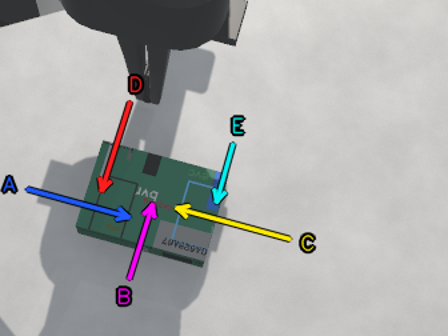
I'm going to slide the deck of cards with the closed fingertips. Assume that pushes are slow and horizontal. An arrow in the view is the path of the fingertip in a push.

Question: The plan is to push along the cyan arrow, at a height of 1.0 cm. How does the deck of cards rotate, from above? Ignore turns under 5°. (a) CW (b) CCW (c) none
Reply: a

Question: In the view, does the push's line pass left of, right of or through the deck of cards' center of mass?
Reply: Right of it

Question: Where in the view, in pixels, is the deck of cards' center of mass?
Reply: (152, 204)

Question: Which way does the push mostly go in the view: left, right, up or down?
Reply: down

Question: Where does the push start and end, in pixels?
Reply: From (232, 144) to (216, 201)
